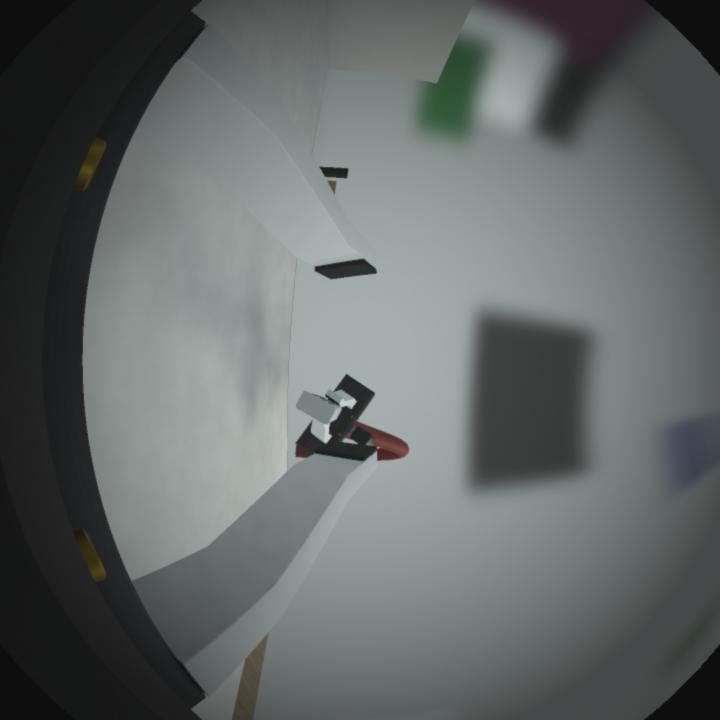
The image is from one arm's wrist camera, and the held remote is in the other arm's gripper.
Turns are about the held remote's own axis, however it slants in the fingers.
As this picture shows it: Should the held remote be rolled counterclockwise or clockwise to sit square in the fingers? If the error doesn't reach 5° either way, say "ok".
Clockwise

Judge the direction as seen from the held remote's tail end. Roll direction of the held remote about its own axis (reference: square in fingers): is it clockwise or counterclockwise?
Clockwise

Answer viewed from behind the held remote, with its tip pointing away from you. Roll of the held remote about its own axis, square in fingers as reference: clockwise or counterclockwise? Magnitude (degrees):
8° clockwise
